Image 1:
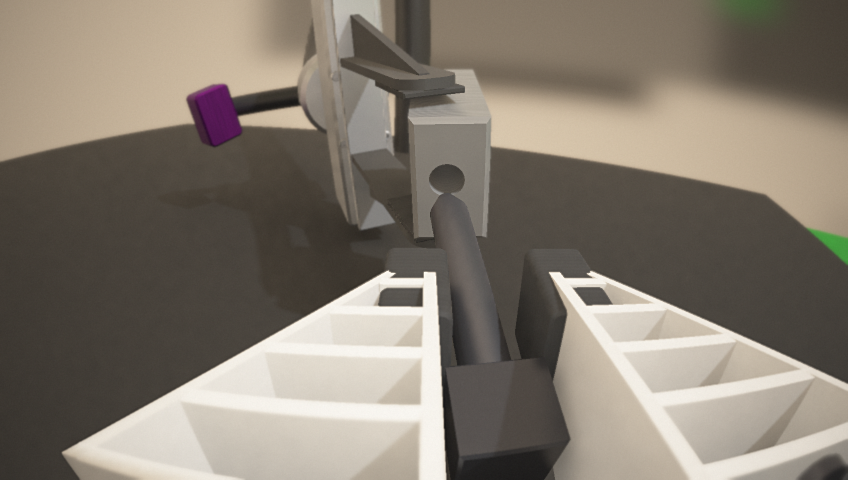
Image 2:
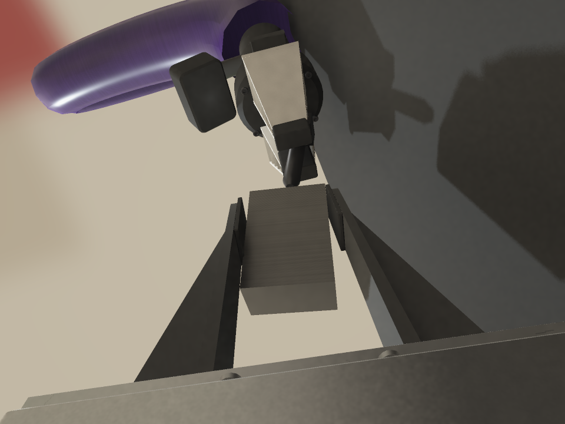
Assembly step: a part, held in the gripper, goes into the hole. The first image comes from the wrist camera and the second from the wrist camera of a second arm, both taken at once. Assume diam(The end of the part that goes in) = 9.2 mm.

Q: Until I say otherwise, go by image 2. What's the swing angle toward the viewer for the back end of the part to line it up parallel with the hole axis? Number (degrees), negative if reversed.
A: 6

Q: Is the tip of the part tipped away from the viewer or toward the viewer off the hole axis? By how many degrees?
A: toward, 6°

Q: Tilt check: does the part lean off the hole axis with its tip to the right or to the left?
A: left

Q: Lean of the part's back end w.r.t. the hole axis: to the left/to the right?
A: right

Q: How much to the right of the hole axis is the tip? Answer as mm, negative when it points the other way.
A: 1.4

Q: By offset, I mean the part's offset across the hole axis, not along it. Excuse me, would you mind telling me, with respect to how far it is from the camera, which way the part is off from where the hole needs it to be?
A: Too near the camera

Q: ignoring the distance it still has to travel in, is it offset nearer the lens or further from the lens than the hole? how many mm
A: nearer the lens, 0.7 mm
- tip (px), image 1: (445,200)
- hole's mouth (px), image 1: (446,180)
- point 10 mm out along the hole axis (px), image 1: (448,198)
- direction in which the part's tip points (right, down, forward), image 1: [-0.10, -0.64, 0.77]
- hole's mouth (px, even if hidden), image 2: (287,199)
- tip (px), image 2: (290,187)
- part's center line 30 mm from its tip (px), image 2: (295,156)
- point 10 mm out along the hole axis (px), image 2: (287,186)
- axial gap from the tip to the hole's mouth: 8.1 mm
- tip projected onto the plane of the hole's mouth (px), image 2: (290,198)
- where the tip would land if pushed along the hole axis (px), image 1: (444,185)
